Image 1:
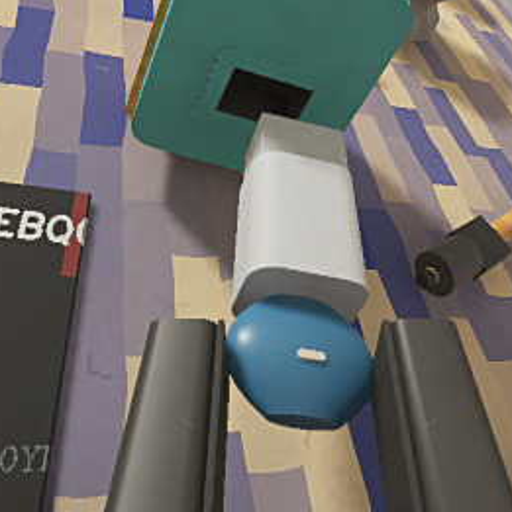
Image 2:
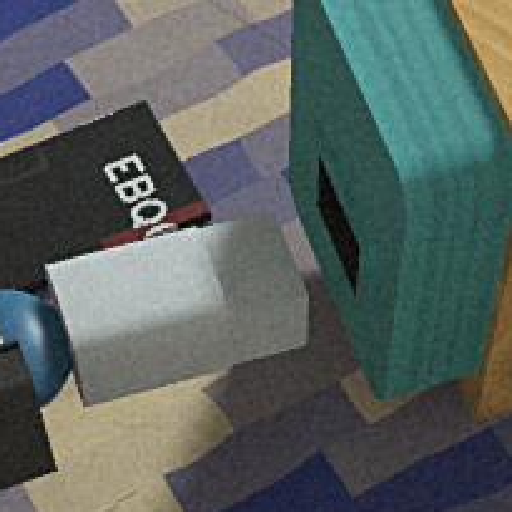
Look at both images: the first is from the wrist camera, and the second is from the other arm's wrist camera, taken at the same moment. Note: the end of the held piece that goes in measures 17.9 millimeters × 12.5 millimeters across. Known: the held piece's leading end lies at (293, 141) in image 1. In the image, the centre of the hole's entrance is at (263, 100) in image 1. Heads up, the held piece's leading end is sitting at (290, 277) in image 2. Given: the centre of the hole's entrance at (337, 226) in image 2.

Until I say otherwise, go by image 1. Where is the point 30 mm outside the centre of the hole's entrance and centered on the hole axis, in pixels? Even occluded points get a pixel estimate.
(262, 207)

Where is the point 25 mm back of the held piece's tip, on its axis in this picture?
(296, 239)

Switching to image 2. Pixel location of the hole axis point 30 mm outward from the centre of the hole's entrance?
(160, 276)

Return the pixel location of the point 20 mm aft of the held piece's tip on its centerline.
(170, 309)

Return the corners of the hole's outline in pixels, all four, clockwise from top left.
(319, 157), (359, 247), (355, 294), (317, 206)

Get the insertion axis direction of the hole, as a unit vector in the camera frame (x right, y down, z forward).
[0.95, -0.30, 0.13]

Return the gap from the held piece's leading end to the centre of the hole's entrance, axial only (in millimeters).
10.4

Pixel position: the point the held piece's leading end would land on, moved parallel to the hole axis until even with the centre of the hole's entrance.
(352, 260)

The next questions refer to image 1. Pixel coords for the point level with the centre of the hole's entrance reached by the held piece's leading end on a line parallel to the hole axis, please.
(292, 109)

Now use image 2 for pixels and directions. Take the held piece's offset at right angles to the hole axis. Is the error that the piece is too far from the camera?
No

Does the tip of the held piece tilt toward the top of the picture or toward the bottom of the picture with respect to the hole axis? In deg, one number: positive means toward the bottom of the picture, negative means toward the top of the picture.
1

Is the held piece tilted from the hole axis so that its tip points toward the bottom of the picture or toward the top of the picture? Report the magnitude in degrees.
1 degree down

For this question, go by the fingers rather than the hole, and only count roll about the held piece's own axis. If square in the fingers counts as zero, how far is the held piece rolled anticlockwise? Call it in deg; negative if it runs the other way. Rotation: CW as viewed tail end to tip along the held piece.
-17

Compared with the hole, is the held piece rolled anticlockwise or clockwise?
anticlockwise

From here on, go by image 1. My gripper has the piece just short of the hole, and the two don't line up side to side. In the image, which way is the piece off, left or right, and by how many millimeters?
Right, 6.4 mm
